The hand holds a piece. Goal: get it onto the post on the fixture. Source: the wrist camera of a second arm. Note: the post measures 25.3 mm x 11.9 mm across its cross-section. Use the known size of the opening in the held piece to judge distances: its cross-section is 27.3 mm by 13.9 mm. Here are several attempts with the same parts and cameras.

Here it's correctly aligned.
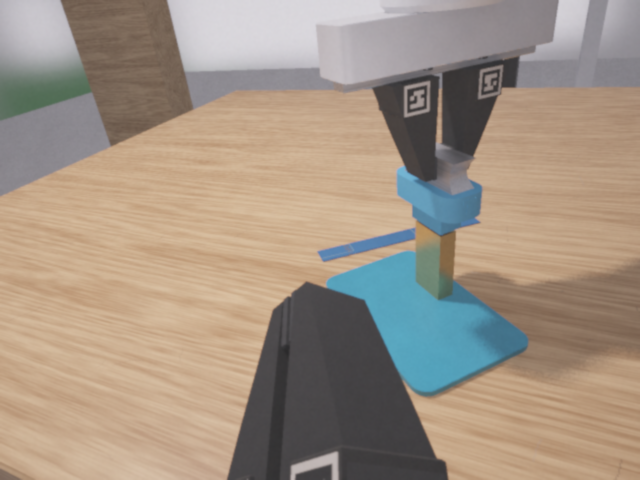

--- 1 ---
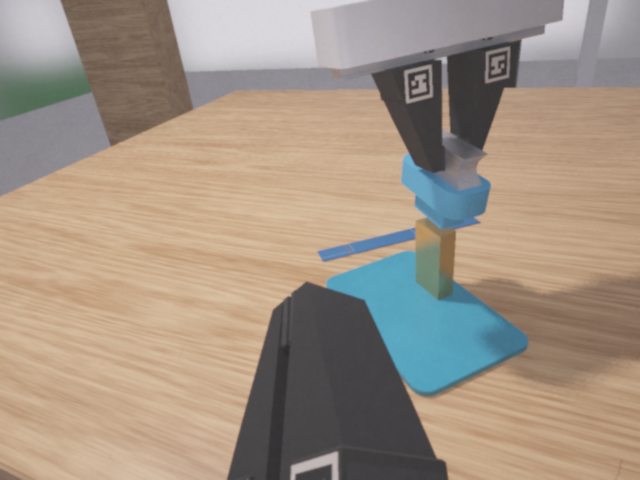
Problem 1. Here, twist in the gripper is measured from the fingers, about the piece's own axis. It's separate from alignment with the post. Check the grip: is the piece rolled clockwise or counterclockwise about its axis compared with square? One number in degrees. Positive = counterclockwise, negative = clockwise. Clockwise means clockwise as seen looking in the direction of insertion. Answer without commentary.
-1.0
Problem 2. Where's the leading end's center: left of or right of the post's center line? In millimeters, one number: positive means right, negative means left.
1
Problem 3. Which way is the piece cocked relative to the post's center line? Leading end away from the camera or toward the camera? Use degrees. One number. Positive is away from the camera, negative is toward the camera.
3.2
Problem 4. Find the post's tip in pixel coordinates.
[435, 225]
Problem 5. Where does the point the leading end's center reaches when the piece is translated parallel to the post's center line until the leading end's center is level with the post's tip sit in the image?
[437, 230]

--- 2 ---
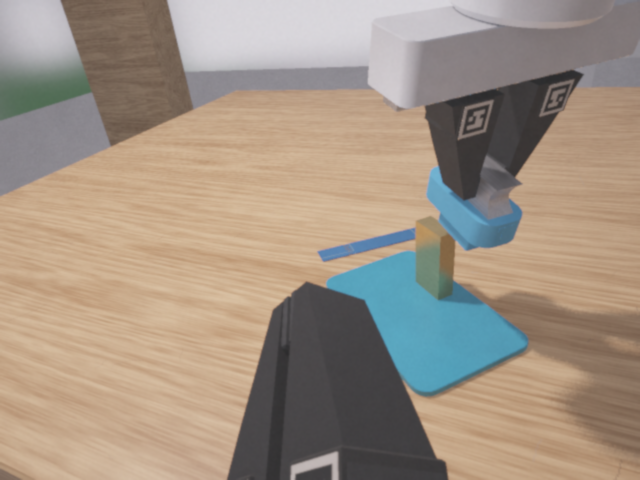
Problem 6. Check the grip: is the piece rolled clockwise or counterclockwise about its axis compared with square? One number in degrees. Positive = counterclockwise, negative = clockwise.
-4.7
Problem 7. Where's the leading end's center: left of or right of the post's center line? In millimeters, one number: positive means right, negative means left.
16
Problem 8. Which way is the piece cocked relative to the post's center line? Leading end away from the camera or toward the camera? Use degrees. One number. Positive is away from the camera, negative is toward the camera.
9.8
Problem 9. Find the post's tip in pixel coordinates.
[435, 225]
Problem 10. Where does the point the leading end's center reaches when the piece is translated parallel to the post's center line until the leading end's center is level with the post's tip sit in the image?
[462, 240]

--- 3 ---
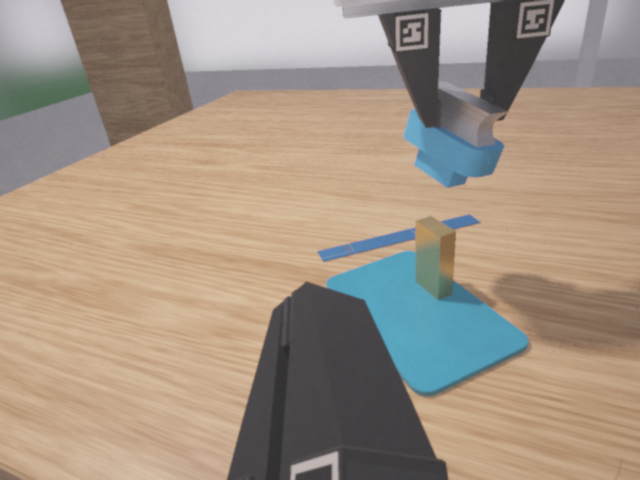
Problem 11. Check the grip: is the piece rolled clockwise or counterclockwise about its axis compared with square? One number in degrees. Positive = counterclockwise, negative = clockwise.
31.1
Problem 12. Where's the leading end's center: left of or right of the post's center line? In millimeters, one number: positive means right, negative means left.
1
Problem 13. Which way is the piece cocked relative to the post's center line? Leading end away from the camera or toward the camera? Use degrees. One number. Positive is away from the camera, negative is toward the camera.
2.1
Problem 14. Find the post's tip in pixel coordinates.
[435, 225]
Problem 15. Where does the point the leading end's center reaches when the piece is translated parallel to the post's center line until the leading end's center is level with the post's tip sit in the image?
[437, 224]

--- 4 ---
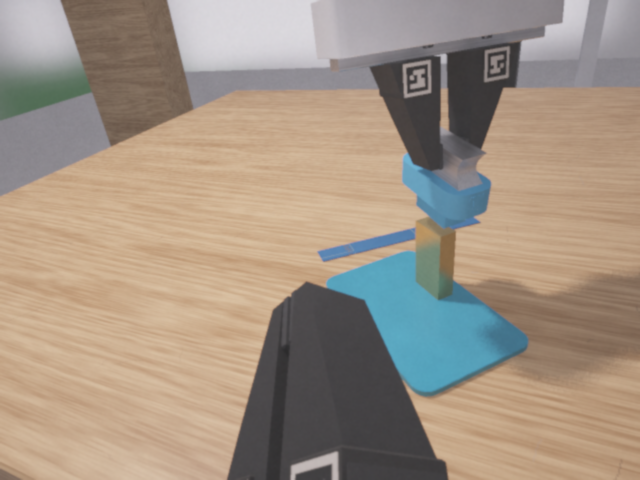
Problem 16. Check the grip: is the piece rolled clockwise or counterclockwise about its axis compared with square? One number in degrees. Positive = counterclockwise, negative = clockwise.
0.2
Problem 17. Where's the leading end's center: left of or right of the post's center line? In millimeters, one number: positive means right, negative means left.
2
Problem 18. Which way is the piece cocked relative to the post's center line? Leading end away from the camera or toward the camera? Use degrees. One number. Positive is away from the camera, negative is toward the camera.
5.6
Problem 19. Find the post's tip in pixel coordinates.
[435, 225]
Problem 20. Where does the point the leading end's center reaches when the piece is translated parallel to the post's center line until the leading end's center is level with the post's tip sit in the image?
[439, 230]

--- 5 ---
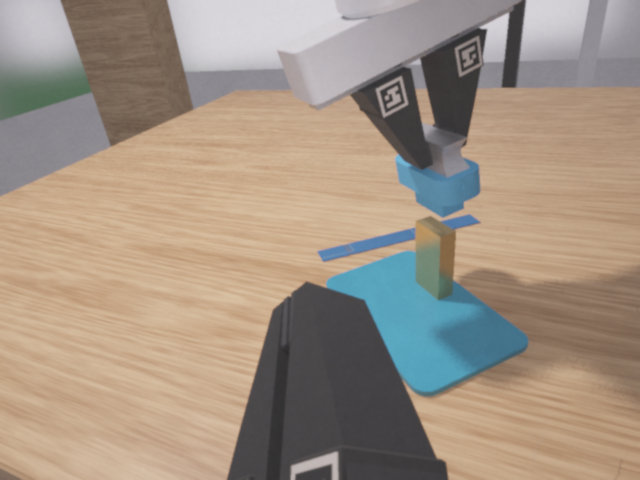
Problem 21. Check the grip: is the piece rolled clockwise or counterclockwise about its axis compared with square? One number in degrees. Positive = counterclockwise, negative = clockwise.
-1.5
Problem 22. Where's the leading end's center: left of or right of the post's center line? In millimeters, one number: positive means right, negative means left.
2
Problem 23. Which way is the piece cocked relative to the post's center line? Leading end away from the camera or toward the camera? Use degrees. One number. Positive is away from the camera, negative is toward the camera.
2.7
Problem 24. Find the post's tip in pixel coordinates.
[435, 225]
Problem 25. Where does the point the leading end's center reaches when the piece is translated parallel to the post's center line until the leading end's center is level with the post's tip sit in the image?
[438, 223]
